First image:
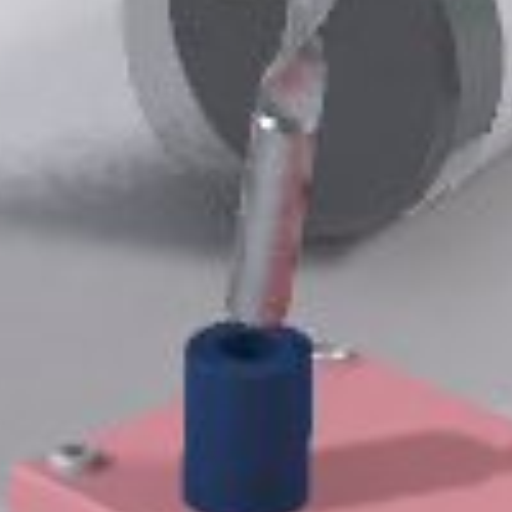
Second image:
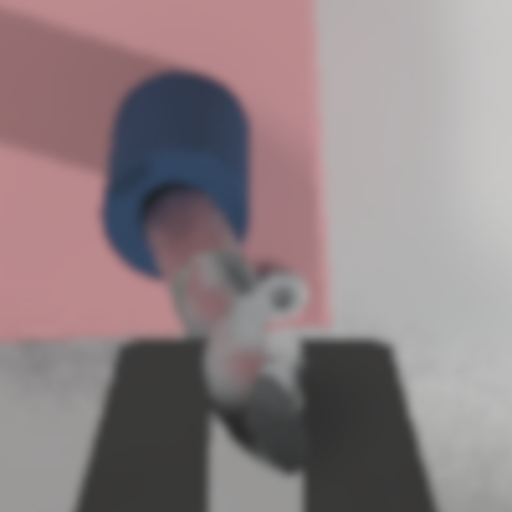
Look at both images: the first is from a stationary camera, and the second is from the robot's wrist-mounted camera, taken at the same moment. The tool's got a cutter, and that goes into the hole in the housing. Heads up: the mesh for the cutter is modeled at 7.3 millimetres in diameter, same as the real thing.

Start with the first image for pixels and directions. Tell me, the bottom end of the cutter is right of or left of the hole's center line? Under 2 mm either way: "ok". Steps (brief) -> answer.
Leading end at x=256, y=309, hole at x=249, y=344
Gap along the axis ≈ 5.5 mm
Pushed straight in, it lands at x=255, y=353
Its miss has a component of 6.3 px right
Scale that way ≈ 8.71 px/mm
Offset = 6.3 / 8.71 = 0.7 mm
So: ok

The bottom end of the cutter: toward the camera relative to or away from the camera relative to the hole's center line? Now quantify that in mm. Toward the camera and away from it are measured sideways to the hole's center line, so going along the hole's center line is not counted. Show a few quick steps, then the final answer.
The first image: leading end at x=256, y=309, hole at x=249, y=344
The second image: leading end at x=183, y=225, hole at x=175, y=218
Let g be the gap along the axis, d the offset away from the first image's camera, and s the offset to the right in the first image
s ≈ 0.7 mm
In the first image it looks 4.0 mm out along the axis: 0.91 g + 0.42 d = 4.0
In the second image it looks 0.9 mm across the axis (right is positive): -0.61 d - 0.79 s = 0.9
Solving: g = 5.5 mm, d = -2.4 mm
So: 2.4 mm toward

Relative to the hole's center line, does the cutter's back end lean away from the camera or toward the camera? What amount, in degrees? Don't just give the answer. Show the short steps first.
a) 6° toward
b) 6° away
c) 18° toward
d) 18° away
If it were straight, the cutter would be seen about 66° from end-on
It's seen about 48° from end-on
Its back end leans 66 - 48 = 18° toward the camera, so its leading end points away from the camera
So: c

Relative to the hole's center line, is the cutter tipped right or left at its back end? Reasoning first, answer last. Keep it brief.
Leading end at x=256, y=309
30 mm back along its center line: x=288, y=106
If it were straight, that would be at x=263, y=63
The difference has a component of 26.3 px right
At about 8.98 px/mm, that's 26.3 / 8.98 = 2.9 mm
Its back end leans asin(2.9 / 30) = 6° that way, so its leading end points left
So: Right
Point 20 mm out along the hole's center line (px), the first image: x=253, y=183
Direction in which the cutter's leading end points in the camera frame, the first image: [-0.15, 0.84, 0.53]
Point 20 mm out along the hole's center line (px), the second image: x=167, y=325
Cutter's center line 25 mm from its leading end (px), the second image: x=211, y=284
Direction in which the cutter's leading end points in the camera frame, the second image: [-0.13, -0.01, 0.99]
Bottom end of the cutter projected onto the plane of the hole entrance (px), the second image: x=185, y=198

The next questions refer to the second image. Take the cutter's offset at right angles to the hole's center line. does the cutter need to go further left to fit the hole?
yes

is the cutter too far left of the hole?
no

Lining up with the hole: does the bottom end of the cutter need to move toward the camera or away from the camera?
Away

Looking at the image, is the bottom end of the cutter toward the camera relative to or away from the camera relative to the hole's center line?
Toward
